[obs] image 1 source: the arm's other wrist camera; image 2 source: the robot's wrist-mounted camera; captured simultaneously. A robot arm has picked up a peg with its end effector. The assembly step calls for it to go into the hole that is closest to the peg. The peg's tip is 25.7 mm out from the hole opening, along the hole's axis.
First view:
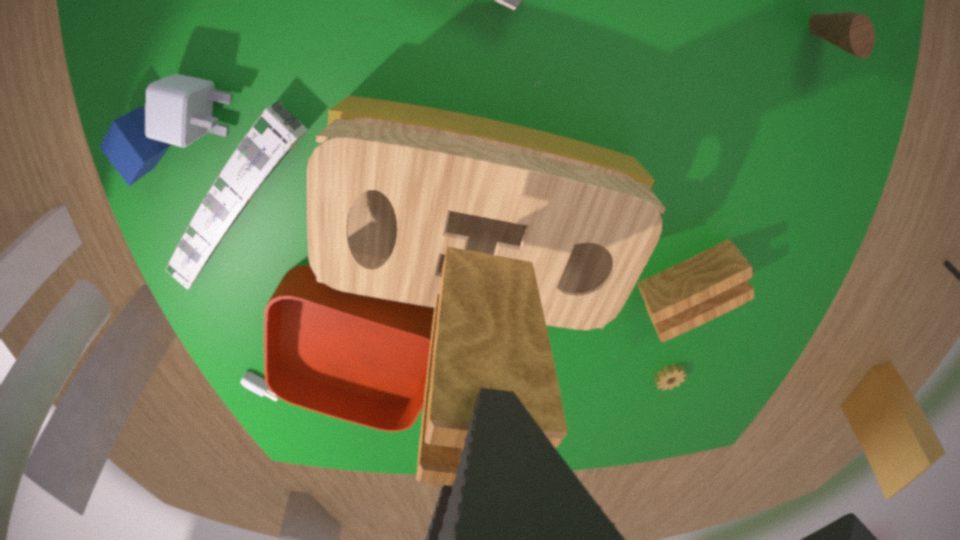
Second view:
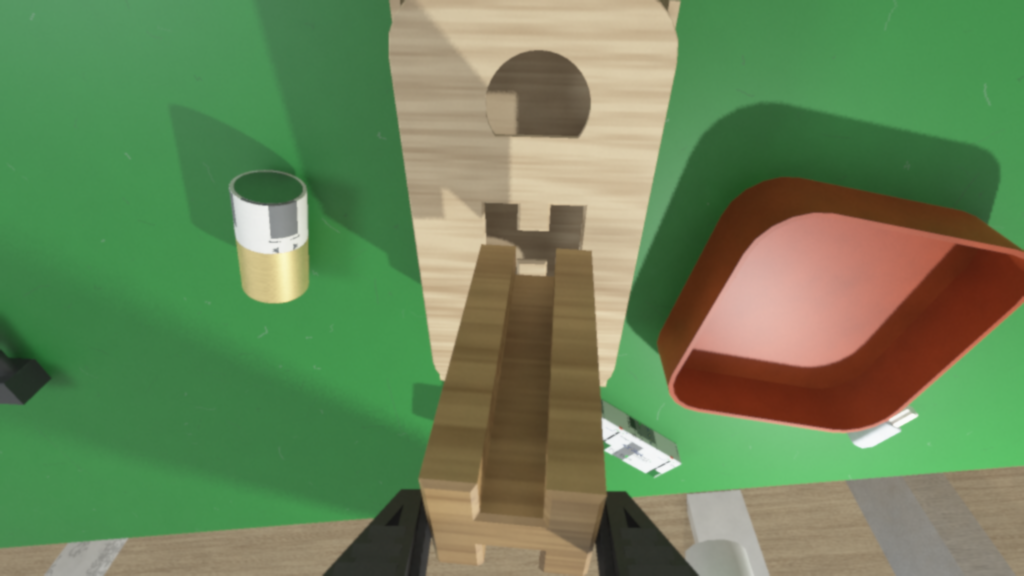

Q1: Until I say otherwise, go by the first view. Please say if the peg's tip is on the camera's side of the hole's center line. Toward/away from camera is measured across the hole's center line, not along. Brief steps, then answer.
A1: The first view: tip at [480, 287], hole at [480, 251]
The second view: tip at [534, 288], hole at [532, 247]
Let g be the gap along the axis, d the offset away from the first view's camera, and s the offset to the right in the first view
s ≈ 0.1 mm
In the first view it looks 15.2 mm out along the axis: 0.56 g + 0.83 d = 15.2
In the second view it looks 14.0 mm out along the axis: 0.55 g - 0.18 d - 0.81 s = 14.0
Solving: g = 25.9 mm, d = 0.9 mm
Answer: No

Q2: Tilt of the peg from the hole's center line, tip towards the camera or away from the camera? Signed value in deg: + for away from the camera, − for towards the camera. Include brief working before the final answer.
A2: If it were straight, the peg would be seen about 39° from end-on
It's seen about 36° from end-on
Its tail end leans 39 - 36 = 3° towards the camera, so its tip points away from the camera
Answer: 3

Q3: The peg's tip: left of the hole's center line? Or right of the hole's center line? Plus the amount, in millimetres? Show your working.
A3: Tip at [480, 287], hole at [480, 251]
Gap along the axis ≈ 25.7 mm
Pushed straight in, it lands at [480, 253]
Its miss has a component of 0.1 px right
Scale that way ≈ 2.09 px/mm
Offset = 0.1 / 2.09 = 0.0 mm
Answer: 0.0 mm
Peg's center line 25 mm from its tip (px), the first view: [481, 326]
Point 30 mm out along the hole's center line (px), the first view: [480, 291]
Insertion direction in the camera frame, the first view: [0.00, -0.60, 0.80]
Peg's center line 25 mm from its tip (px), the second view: [529, 339]
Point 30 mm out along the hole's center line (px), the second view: [531, 296]
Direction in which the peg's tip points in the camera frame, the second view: [0.09, -0.62, 0.78]
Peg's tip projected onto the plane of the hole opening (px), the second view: [535, 246]

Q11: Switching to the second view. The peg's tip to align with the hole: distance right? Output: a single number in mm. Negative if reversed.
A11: -1.1
